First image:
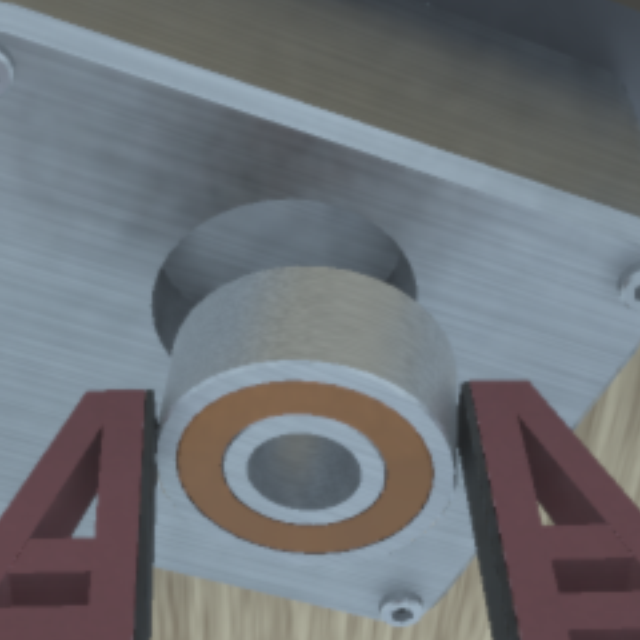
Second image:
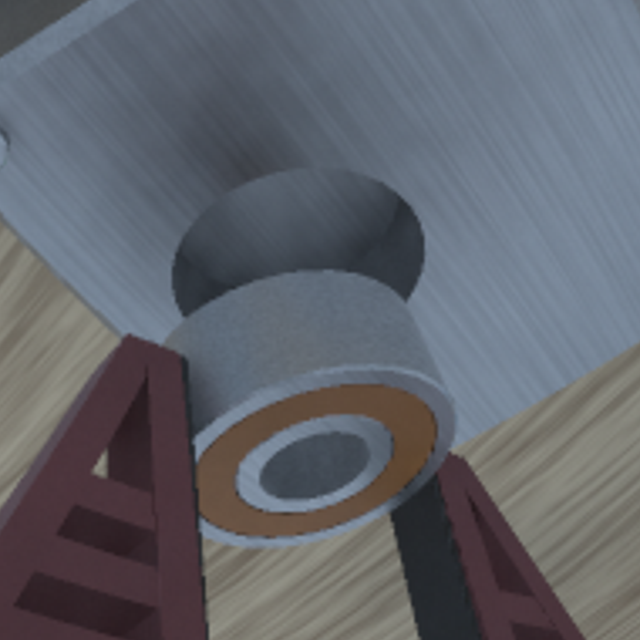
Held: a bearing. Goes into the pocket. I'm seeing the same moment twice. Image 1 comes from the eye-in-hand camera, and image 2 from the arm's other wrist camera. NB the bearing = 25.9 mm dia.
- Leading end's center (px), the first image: [313, 375]
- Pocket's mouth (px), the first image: [284, 308]
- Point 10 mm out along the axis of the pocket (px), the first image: [288, 377]
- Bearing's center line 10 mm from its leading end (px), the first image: [305, 457]
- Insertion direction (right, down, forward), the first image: [-0.02, -0.69, 0.73]
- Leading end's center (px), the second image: [283, 370]
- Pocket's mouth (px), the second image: [300, 271]
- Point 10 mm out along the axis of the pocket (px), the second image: [315, 337]
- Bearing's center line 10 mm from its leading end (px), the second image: [310, 451]
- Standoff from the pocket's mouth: 13.0 mm
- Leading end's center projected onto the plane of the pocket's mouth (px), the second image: [267, 282]
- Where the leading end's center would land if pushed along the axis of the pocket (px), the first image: [306, 285]

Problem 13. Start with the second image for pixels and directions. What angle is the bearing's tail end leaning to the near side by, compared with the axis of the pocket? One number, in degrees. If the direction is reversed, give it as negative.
-3.8

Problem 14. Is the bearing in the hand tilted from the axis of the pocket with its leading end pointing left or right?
Left

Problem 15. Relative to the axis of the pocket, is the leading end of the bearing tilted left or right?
Left

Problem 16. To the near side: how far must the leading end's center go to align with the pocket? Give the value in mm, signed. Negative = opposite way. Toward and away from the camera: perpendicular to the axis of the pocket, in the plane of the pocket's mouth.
0.6

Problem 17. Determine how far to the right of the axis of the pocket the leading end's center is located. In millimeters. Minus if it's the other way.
-3.5

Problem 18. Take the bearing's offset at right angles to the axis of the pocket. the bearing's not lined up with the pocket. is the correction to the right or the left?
to the right

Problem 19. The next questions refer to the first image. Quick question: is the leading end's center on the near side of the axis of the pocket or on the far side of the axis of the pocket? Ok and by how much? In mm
2.7 mm to the near side

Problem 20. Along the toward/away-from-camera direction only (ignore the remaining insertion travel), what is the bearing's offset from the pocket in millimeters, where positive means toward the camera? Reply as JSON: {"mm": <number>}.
{"mm": 2.7}

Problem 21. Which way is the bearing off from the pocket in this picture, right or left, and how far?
Right, 2.3 mm

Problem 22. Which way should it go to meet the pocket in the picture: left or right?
Left
